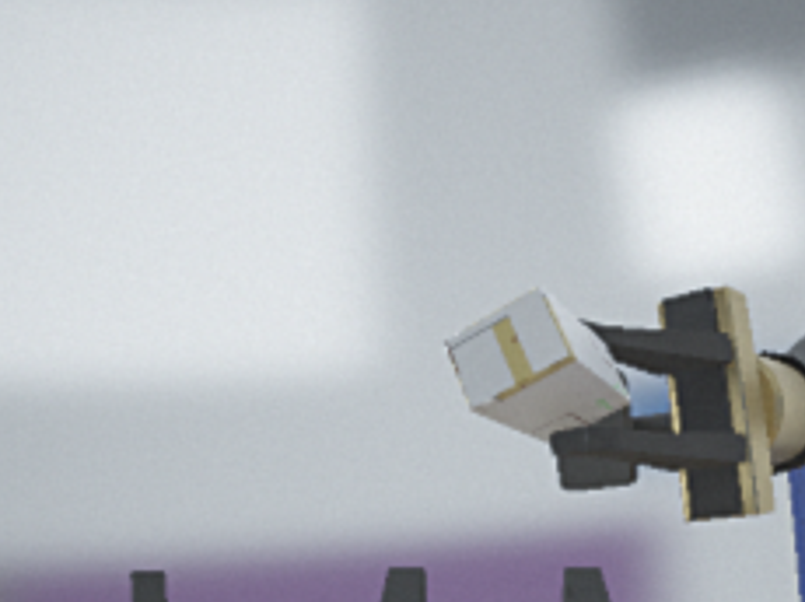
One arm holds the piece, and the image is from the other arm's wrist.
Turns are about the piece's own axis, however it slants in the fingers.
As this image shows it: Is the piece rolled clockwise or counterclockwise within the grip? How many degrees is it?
counterclockwise, 19°
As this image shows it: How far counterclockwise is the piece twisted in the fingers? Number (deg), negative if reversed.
19
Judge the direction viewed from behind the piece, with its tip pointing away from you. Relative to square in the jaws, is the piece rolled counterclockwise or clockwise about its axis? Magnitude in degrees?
clockwise, 19°
